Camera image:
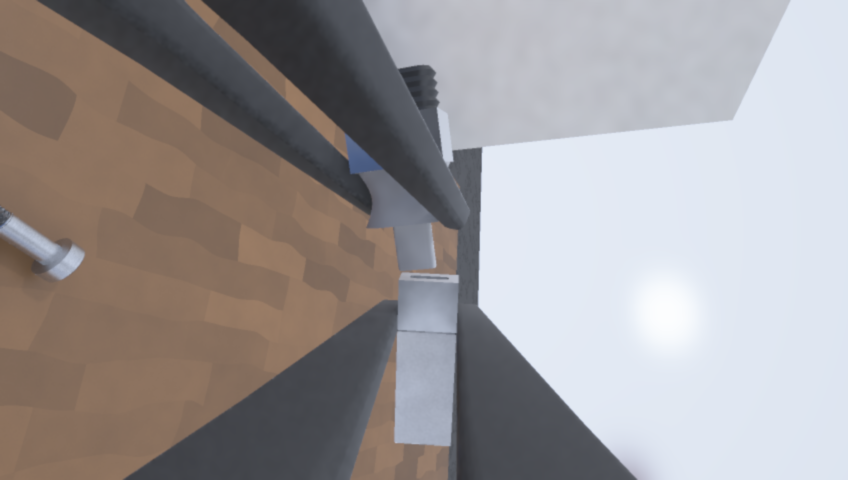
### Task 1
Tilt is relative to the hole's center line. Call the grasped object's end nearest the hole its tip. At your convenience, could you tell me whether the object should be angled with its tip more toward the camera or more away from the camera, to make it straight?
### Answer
Away

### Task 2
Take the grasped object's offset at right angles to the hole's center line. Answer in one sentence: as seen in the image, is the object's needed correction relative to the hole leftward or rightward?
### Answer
Its needed correction is rightward.

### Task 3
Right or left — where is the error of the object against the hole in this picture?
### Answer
Left

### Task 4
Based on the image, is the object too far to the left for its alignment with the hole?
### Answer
Yes

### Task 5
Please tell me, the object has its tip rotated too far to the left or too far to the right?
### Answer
Too far to the right.

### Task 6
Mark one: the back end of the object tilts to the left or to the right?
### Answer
left

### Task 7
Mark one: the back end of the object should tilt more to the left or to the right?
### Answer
right
